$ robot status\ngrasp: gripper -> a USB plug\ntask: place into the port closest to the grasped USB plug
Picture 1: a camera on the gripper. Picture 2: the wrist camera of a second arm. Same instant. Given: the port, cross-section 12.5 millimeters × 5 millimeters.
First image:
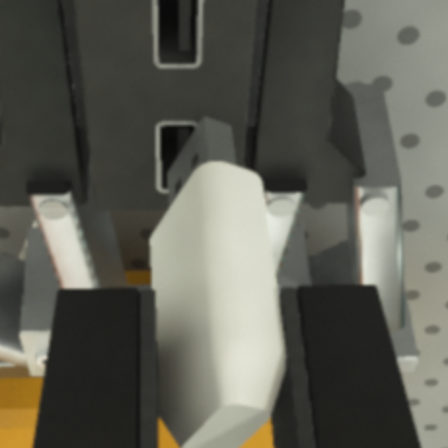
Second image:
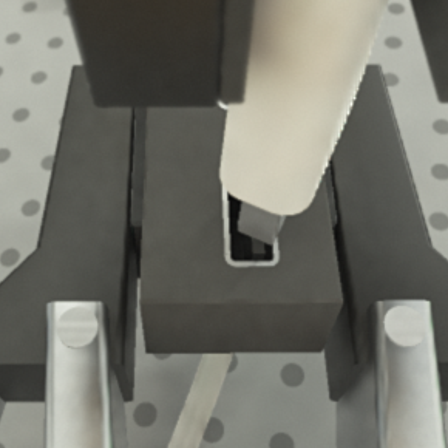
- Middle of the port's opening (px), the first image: [177, 158]
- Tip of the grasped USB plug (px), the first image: [198, 149]
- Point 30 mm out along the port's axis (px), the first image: [182, 325]
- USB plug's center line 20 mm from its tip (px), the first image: [208, 256]
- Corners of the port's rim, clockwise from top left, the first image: [159, 124], [195, 124], [194, 189], [160, 189]
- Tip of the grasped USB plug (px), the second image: [273, 198]
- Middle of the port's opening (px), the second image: [249, 213]
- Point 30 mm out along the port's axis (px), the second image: [274, 33]
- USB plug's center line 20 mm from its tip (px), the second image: [299, 90]
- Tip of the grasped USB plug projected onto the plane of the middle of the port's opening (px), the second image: [272, 199]
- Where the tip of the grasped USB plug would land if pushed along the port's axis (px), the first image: [198, 148]
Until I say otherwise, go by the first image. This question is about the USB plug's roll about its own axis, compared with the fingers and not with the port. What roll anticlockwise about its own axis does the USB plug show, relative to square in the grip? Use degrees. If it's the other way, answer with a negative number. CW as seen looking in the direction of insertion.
-26
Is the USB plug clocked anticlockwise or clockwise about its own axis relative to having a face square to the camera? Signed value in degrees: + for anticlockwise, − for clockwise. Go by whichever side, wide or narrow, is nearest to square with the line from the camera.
-31
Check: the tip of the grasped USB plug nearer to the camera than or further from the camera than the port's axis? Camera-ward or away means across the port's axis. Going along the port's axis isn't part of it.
Nearer
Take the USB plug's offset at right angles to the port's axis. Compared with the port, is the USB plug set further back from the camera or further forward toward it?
Further forward
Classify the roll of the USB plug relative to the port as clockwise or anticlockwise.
Clockwise
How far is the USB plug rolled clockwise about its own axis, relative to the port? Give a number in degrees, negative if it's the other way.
26
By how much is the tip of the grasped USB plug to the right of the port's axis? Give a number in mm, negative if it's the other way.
3
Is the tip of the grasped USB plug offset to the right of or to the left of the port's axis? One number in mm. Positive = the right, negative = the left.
3
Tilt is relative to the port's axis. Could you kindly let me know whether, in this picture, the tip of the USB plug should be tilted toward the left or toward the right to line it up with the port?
The tip should be tilted toward the right.
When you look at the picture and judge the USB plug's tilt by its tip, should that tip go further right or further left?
The tip should go further right.
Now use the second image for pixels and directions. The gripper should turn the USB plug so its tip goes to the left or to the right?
So the tip goes to the right.
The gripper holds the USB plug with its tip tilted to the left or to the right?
The tip is tilted to the left.
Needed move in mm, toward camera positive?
2 mm
